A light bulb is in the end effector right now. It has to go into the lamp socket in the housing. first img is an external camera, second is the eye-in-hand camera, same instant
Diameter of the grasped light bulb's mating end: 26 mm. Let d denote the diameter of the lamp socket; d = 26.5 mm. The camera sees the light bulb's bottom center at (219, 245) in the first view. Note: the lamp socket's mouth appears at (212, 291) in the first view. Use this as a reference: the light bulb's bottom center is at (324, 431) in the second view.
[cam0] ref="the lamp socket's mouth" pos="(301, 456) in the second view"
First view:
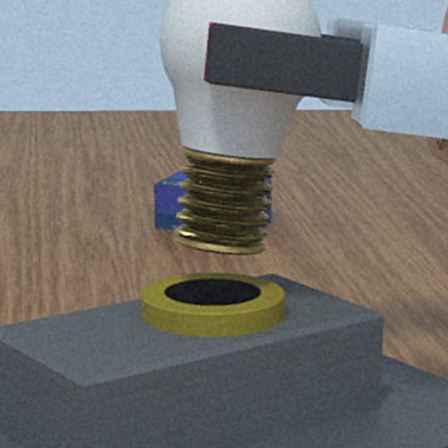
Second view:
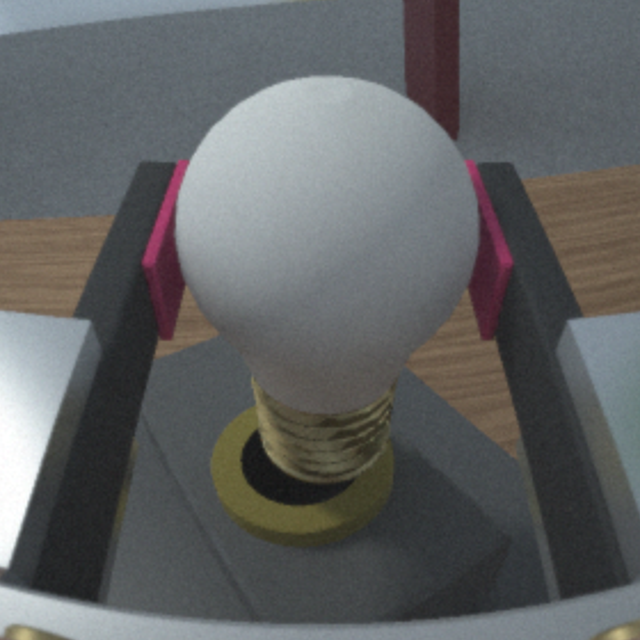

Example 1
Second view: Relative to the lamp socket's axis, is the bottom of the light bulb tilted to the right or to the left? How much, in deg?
3 degrees left

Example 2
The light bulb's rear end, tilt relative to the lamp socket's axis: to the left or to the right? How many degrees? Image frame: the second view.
3 degrees right
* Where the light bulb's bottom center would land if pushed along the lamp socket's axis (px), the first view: (220, 286)
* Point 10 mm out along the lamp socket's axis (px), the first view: (212, 256)
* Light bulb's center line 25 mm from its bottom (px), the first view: (229, 153)

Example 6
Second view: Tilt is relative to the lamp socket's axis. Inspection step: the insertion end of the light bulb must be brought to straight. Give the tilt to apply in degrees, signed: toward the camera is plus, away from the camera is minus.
7°

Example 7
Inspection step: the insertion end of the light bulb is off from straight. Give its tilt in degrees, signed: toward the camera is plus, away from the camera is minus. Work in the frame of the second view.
-7°
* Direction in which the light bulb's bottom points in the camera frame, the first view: [-0.14, 0.94, 0.31]
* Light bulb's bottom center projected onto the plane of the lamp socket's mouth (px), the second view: (327, 463)
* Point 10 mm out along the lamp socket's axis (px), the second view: (297, 428)

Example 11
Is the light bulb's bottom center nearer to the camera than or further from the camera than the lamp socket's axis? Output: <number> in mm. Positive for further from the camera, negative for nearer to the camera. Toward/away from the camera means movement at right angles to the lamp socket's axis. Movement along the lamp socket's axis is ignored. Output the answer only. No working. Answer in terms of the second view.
-2.9

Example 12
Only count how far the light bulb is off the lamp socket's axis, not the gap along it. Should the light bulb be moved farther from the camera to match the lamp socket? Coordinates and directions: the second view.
Yes
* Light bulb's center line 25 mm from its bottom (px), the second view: (325, 355)

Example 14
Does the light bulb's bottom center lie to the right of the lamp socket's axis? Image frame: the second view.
Yes

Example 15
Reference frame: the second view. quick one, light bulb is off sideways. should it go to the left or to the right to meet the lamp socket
to the left
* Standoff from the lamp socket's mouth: 11.4 mm

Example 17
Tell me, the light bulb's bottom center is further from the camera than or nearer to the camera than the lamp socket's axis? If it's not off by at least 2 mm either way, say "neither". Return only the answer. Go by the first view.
Further

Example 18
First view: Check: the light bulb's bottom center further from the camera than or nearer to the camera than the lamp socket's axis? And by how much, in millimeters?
5.7 mm further
